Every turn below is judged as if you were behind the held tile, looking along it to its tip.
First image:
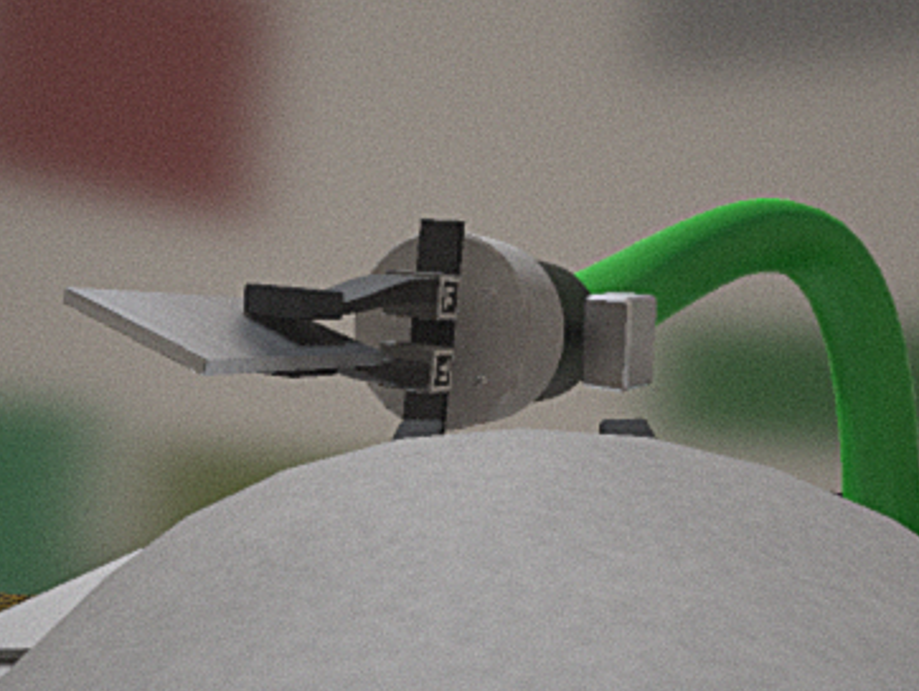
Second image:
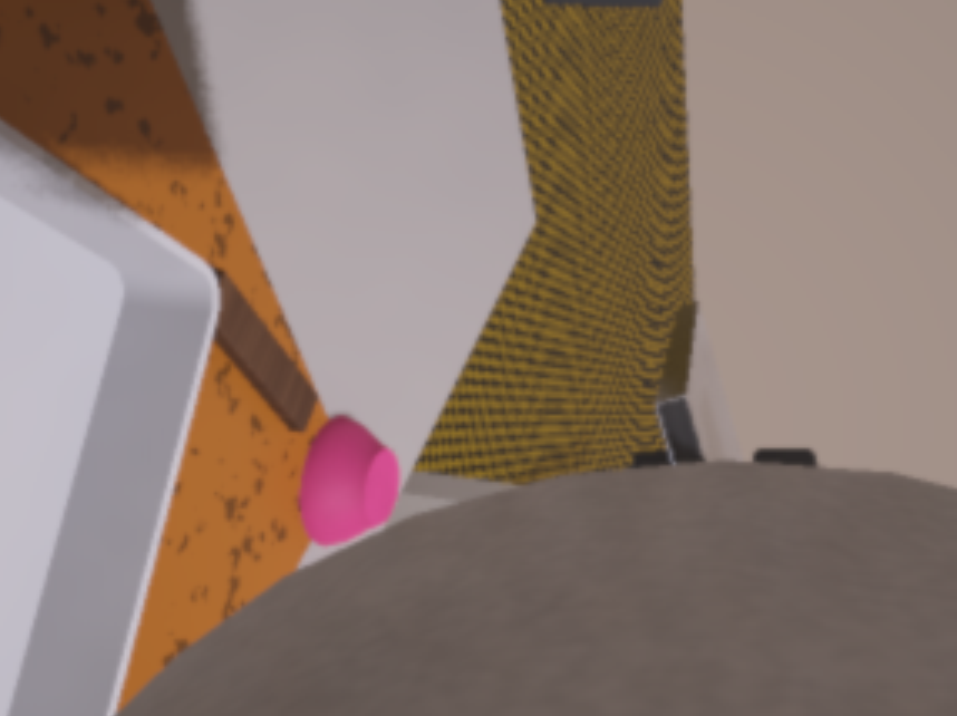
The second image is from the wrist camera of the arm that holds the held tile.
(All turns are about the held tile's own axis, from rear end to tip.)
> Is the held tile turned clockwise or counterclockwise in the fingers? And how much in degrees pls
counterclockwise, 14°
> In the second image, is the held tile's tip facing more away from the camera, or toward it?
away
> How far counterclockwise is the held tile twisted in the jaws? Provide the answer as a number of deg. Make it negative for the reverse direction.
14
